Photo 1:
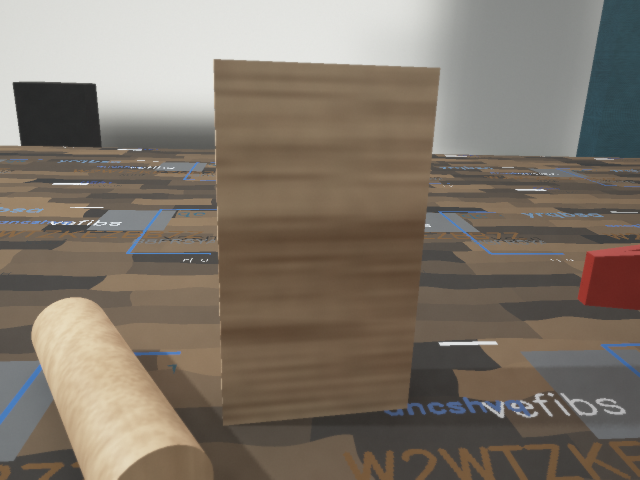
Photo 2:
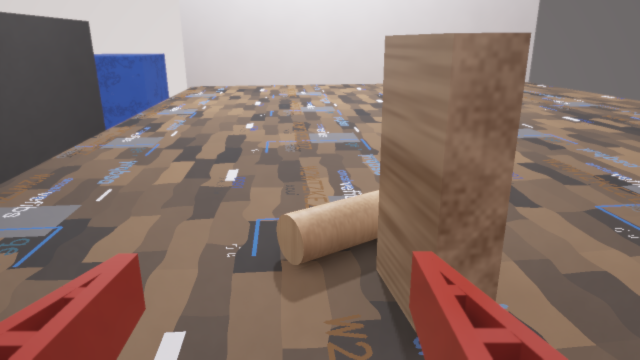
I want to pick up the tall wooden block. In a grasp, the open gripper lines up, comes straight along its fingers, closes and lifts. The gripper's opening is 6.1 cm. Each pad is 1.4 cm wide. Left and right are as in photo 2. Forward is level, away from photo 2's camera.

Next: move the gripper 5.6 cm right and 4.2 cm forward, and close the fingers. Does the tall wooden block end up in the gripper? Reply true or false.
false

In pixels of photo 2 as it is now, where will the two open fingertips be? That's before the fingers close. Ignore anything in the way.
(367, 210) and (559, 209)

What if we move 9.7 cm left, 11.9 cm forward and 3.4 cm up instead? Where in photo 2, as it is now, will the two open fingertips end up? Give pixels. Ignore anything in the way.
(22, 83) and (154, 82)

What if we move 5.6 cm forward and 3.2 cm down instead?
(211, 279) and (375, 278)

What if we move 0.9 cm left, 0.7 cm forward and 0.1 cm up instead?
(115, 261) and (367, 259)

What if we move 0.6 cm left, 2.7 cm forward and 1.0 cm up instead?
(151, 197) and (370, 196)

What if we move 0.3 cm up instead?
(140, 270) and (411, 269)

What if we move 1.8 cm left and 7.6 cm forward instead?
(172, 180) and (327, 179)
